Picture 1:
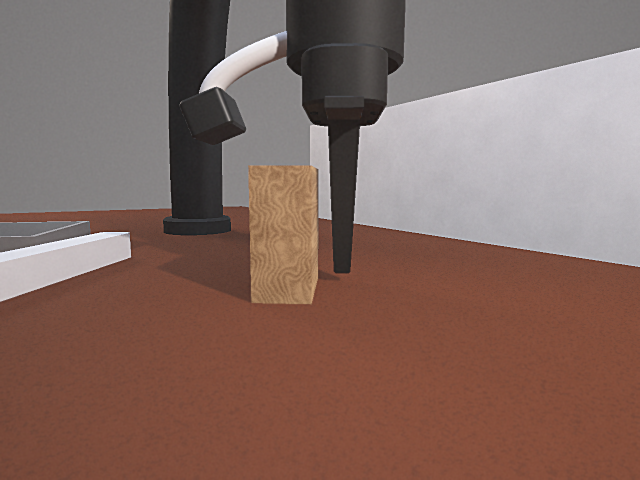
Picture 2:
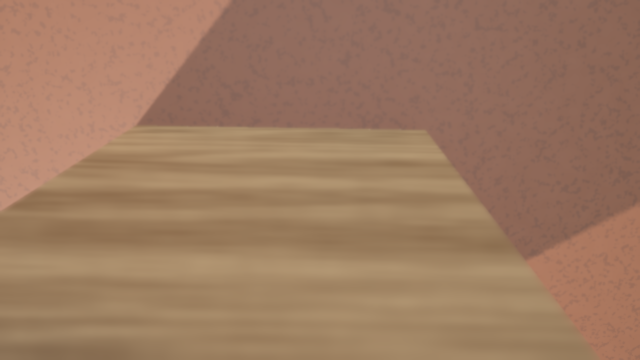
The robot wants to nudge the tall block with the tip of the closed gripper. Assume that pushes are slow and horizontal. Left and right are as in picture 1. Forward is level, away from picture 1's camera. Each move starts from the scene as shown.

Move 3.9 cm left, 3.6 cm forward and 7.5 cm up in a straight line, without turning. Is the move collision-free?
No

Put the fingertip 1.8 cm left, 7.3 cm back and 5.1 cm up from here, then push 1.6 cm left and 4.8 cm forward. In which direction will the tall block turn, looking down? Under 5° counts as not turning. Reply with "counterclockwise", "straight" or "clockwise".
straight

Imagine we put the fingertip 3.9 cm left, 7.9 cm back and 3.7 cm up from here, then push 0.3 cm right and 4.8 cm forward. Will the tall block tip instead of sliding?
No

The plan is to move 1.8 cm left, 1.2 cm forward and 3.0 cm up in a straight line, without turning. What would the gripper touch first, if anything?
The tall block

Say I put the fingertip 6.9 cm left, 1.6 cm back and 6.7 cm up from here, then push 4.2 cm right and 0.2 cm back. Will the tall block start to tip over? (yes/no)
yes
